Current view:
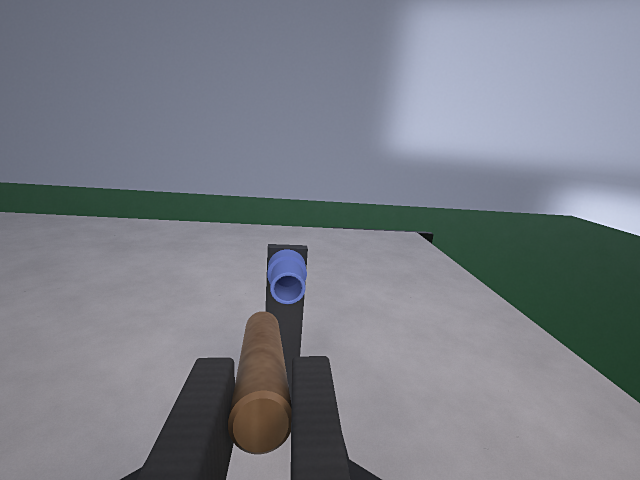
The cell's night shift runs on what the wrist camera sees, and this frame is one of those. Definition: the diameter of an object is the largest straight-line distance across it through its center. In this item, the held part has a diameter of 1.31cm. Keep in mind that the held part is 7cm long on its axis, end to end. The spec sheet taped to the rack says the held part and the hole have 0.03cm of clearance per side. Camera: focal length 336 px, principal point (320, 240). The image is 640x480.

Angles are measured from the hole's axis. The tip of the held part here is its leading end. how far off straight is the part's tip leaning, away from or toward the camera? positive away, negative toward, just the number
+16°

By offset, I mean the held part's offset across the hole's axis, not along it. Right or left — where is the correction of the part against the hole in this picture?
Right

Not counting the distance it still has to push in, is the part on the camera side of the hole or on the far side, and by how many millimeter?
On the far side, 1 mm.

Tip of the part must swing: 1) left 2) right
2
